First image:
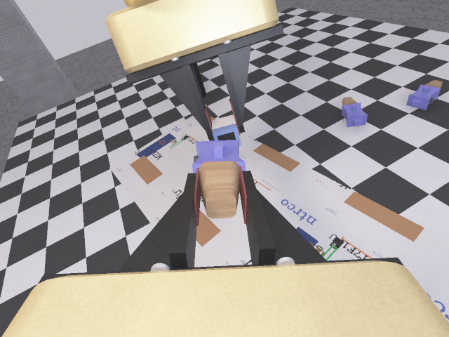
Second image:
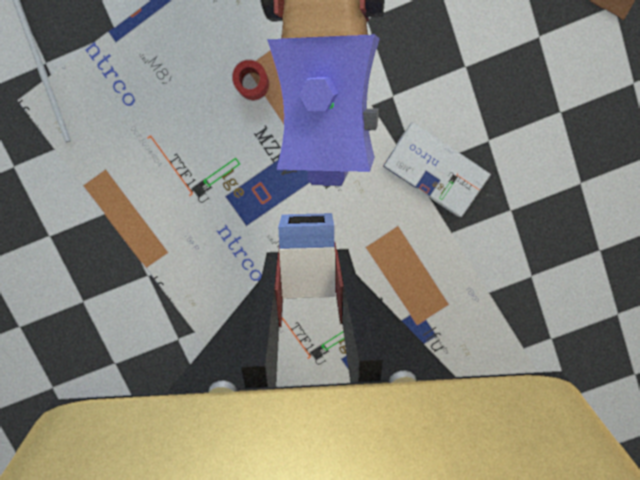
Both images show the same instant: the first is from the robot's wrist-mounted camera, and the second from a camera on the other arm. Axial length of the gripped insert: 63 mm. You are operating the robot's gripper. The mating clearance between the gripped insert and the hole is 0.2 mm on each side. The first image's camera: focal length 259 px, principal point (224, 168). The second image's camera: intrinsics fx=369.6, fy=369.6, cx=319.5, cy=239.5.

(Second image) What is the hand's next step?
Swing the gripped insert's rear end 6° further from the camera, pivoting on its tip. Roll it 13° anticlockwise, as seen from its rear end. Shift the gripped insert 7.1 mm to the left. Then guide it straight in.
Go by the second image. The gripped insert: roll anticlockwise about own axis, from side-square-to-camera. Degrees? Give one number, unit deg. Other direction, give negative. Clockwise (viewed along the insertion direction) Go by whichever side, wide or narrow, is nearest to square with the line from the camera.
-11
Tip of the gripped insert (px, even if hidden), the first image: (217, 150)
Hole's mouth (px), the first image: (227, 139)
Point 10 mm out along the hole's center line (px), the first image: (228, 146)
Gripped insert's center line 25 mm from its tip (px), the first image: (218, 167)
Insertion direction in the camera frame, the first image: [-0.07, -0.53, 0.85]
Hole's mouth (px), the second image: (306, 219)
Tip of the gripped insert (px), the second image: (328, 182)
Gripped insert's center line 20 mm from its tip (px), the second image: (327, 113)
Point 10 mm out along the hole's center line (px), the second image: (305, 188)
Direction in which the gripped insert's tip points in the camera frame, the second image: [0.03, 0.90, 0.43]
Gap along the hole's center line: 11.4 mm
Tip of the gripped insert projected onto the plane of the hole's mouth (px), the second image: (329, 218)
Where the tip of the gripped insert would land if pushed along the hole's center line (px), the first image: (217, 142)
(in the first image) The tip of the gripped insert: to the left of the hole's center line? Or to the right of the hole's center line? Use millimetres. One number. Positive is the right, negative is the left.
-7.0
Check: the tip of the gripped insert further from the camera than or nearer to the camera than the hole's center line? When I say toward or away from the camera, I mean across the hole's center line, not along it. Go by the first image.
Further
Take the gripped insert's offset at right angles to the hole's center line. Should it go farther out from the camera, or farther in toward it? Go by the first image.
Farther in toward the camera, 1.3 mm.
